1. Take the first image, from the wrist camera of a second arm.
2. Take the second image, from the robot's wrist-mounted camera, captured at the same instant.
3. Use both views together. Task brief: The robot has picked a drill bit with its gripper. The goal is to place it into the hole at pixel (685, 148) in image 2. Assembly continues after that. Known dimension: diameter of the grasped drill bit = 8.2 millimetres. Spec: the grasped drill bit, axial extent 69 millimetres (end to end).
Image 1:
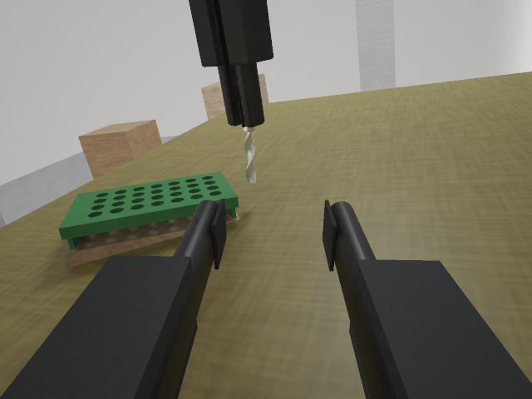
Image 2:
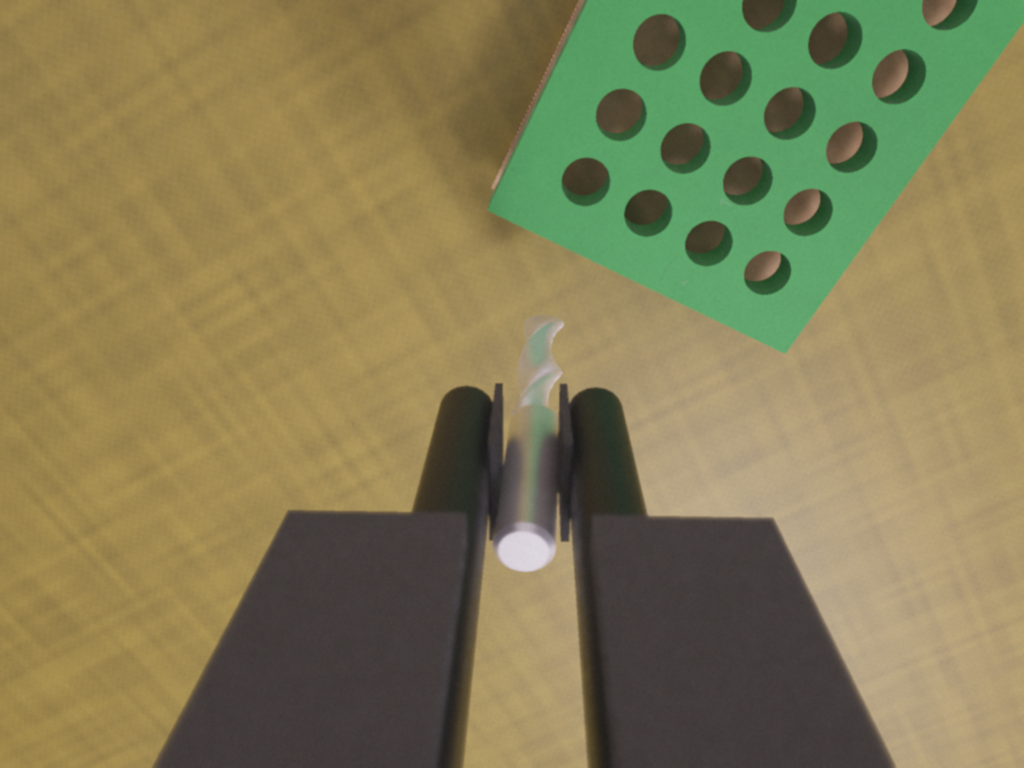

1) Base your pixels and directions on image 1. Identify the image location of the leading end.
x=251, y=181

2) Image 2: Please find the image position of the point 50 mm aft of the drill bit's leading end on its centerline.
x=531, y=467

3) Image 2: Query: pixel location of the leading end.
x=544, y=323

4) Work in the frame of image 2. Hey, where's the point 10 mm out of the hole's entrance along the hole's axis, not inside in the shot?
x=694, y=160

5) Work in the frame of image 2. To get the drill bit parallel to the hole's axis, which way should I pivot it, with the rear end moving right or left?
right

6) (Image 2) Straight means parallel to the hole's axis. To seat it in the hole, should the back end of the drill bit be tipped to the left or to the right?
right

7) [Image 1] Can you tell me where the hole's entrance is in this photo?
x=194, y=190

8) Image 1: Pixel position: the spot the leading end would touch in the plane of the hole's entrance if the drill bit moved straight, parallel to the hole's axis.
x=251, y=184

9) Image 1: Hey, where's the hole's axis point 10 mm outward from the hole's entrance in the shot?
x=192, y=178

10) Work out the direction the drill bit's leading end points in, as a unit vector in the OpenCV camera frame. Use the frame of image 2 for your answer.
[0.07, -0.49, 0.87]

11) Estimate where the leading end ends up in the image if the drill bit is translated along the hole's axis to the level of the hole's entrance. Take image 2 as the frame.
x=543, y=318

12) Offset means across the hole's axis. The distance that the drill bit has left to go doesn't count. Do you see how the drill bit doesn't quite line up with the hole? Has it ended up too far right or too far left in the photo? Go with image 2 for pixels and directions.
It's ended up too far left.

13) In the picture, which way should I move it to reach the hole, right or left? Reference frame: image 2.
right

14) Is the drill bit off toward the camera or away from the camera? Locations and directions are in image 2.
away from the camera

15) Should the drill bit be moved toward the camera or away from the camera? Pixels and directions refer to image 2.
toward the camera

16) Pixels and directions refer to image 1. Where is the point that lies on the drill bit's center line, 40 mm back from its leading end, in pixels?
x=249, y=128

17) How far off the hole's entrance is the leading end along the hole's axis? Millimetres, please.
2.4 mm

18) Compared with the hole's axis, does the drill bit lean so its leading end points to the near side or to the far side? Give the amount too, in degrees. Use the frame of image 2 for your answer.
near side, 1°

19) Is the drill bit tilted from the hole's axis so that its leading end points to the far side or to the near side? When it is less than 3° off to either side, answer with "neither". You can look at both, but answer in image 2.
neither

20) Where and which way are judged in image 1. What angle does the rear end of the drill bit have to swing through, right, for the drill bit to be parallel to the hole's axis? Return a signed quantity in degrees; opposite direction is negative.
-3

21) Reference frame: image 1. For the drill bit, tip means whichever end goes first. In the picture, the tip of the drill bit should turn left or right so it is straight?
right
